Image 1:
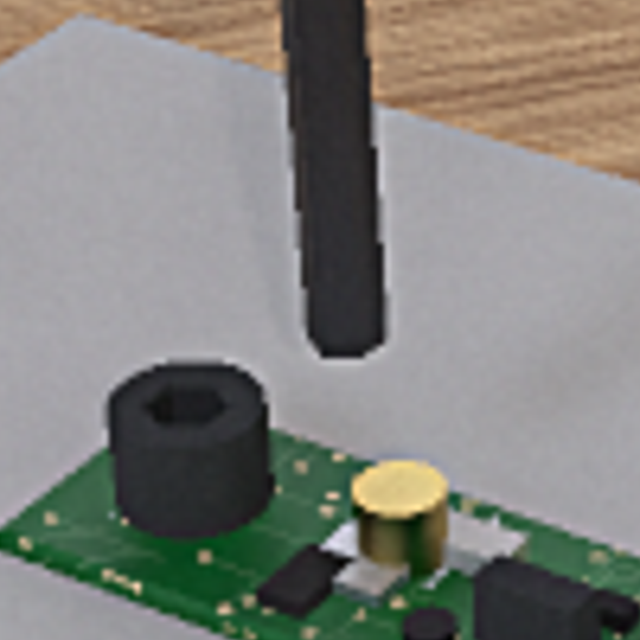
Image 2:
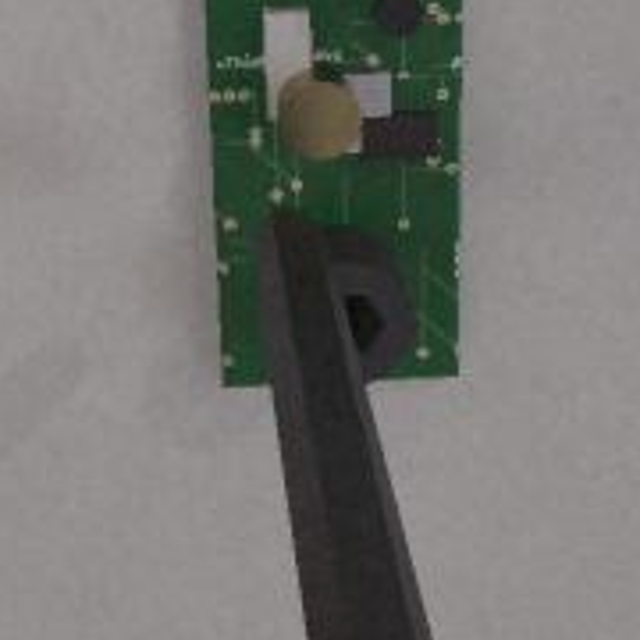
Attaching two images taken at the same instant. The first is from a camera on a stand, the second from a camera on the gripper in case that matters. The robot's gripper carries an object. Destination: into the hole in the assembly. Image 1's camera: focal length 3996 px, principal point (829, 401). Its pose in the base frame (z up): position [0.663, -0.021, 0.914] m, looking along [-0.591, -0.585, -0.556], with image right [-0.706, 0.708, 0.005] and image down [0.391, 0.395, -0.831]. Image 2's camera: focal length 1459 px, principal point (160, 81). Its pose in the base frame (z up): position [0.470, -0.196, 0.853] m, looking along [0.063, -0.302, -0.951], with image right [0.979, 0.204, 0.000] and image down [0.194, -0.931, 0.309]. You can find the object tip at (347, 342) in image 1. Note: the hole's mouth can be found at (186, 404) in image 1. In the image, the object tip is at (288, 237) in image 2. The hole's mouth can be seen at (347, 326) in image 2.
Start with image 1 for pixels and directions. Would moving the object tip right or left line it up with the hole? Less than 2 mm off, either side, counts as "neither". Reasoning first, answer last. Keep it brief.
Leading end at (347, 342), hole at (186, 404)
Gap along the axis ≈ 7.2 mm
Pushed straight in, it lands at (353, 413)
Its miss has a component of 165.4 px right
Scale that way ≈ 11.91 px/mm
Offset = 165.4 / 11.91 = 13.9 mm
Final answer: Left
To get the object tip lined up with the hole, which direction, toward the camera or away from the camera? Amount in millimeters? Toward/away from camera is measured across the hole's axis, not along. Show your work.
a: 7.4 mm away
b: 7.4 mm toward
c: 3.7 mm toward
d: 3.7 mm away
Image 1: leading end at (347, 342), hole at (186, 404)
Image 2: leading end at (288, 237), hole at (347, 326)
Let g be the gap along the axis, d the offset away from image 1's camera, and s the offset to the right in image 1
s ≈ 13.9 mm
In image 1 it looks 3.8 mm out along the axis: 0.84 g + 0.55 d - 0.01 s = 3.8
In image 2 it looks -3.1 mm across the axis (right is positive): -0.89 d - 0.46 s = -3.1
Solving: g = 7.1 mm, d = -3.7 mm
Final answer: d
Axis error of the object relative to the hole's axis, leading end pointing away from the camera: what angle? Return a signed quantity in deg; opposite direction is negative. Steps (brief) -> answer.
Leading end at (347, 342)
20 mm back along its center line: (332, 134)
If it were straight, that would be at (332, 134)
The difference has a component of 0.0 px away from the camera
At about 6.16 px/mm, that's 0.0 / 6.16 = 0.0 mm
Its tail end leans asin(0.0 / 20) = 0° that way
Final answer: 0
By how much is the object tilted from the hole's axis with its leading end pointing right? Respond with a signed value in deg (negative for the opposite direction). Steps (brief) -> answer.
Leading end at (347, 342)
20 mm back along its center line: (332, 134)
If it were straight, that would be at (332, 134)
The difference has a component of 0.0 px right
At about 12.45 px/mm, that's 0.0 / 12.45 = 0.0 mm
Its tail end leans asin(0.0 / 20) = 0° that way
Final answer: 0
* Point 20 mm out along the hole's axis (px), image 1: (165, 201)
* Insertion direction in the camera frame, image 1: [0.00, 0.83, 0.56]
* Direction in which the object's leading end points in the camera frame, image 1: [0.00, 0.83, 0.56]
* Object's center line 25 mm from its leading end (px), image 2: (316, 375)
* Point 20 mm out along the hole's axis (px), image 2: (375, 437)
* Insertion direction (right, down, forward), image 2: [0.00, -0.31, 0.95]
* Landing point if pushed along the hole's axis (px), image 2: (281, 206)
